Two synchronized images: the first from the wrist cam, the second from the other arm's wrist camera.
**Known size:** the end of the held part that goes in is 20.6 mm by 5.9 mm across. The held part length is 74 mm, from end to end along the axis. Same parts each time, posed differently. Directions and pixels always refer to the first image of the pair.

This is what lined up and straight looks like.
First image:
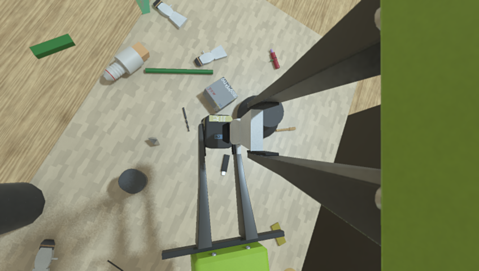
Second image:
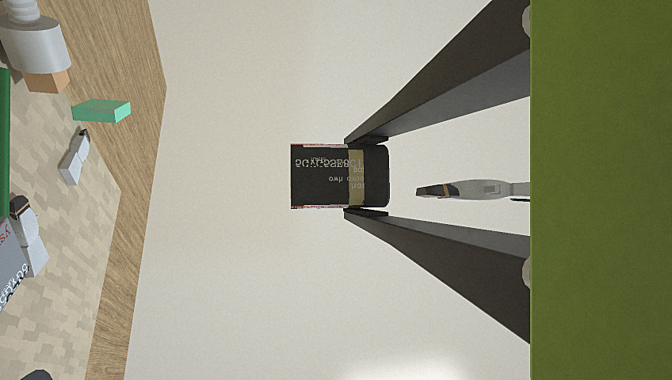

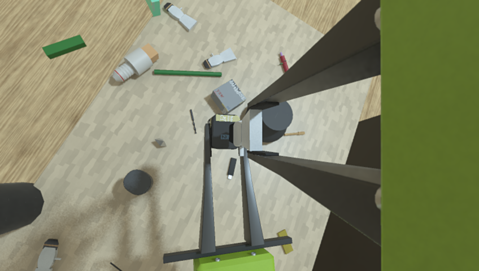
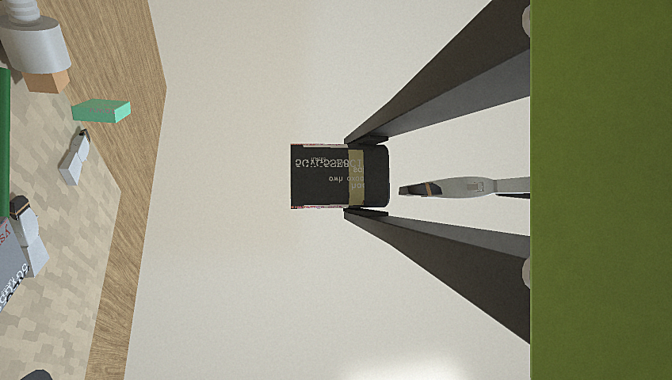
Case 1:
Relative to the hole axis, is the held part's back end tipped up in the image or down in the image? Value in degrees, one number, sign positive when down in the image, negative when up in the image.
-1

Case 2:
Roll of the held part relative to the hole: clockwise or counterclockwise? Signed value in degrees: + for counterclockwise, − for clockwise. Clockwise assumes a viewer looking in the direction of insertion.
2
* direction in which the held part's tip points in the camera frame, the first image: [-0.22, 0.05, 0.98]

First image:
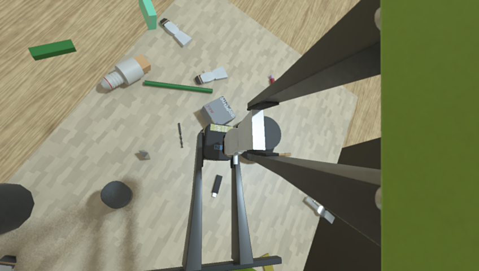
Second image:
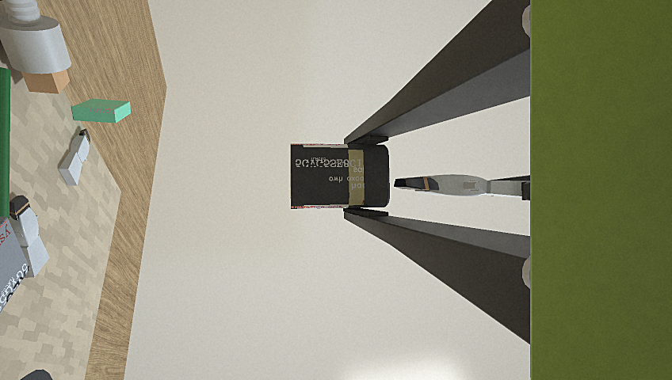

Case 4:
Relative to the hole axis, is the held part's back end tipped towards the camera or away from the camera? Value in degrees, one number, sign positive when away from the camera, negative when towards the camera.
5

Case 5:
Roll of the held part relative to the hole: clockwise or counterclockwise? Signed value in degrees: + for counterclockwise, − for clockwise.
4
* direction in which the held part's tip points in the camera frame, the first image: [-0.38, 0.22, 0.90]

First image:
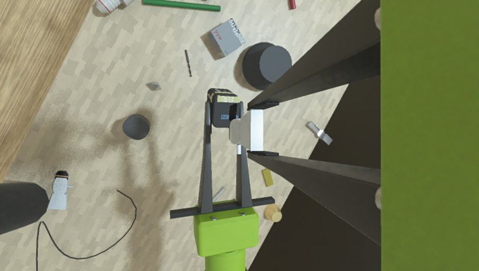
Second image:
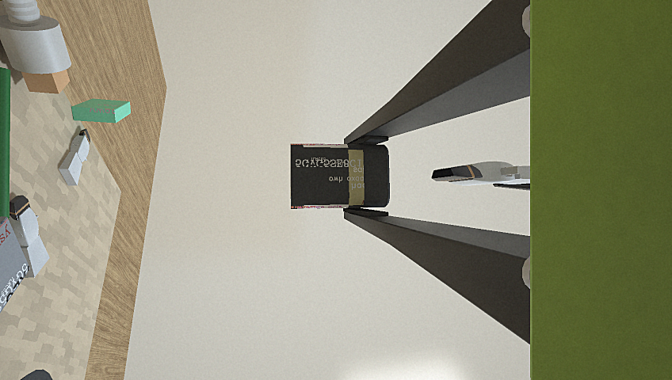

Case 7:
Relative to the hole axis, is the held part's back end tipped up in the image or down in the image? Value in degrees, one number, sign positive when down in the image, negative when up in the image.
-20

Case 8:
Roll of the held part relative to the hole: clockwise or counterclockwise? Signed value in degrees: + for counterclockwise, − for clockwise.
0
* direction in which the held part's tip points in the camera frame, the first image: [-0.28, 0.01, 0.96]
